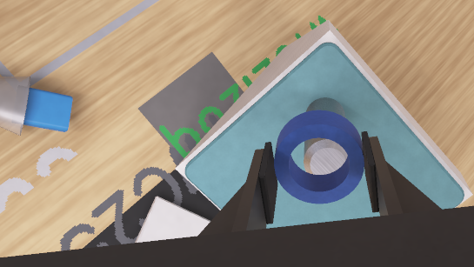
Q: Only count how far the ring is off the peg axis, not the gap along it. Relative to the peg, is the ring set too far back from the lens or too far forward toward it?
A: Too far forward toward the lens, 12.3 mm.

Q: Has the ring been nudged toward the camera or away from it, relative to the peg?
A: Toward it

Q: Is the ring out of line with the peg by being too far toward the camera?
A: Yes

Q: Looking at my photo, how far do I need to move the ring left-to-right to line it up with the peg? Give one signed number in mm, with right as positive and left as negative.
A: +2.1 mm

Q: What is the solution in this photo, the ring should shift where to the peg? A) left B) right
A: B

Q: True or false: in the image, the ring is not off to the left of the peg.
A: False

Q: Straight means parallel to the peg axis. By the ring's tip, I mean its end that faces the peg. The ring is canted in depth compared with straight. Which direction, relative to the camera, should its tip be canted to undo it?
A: Away from the camera

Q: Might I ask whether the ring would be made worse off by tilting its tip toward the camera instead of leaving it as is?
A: Yes
